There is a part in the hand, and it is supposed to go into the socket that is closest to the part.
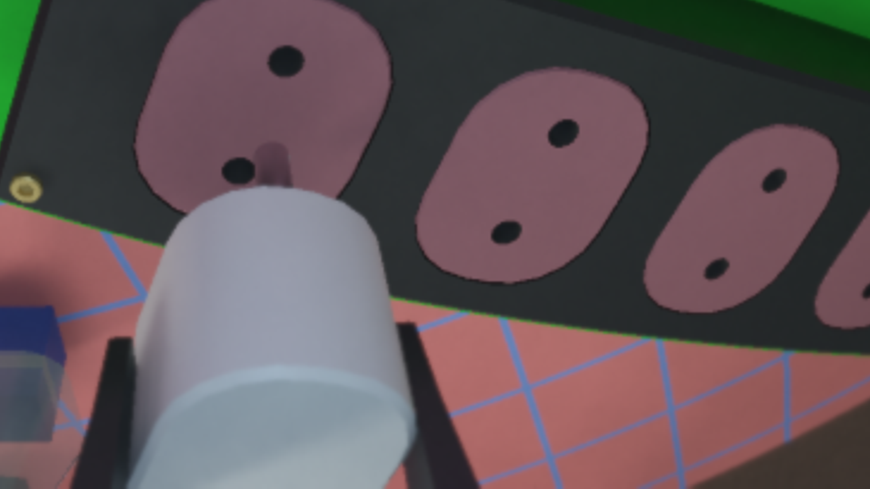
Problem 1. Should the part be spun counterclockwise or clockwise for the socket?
Clockwise
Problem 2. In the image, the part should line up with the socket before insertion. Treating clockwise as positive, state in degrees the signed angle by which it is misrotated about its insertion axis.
-2°
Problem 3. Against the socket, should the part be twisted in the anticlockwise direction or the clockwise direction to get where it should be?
clockwise
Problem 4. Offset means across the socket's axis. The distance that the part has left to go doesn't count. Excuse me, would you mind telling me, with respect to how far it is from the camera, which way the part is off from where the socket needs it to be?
Too far from the camera
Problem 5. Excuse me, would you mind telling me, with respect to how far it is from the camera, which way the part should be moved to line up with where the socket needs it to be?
Nearer the camera
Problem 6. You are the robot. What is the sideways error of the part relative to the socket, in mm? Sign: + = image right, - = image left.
-2.5 mm
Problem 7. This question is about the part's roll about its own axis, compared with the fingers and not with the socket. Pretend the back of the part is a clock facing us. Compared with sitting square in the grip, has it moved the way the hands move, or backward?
It has moved the way the hands move, 19°.
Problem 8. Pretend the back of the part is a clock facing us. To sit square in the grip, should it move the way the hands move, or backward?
It should move backward, 19°.
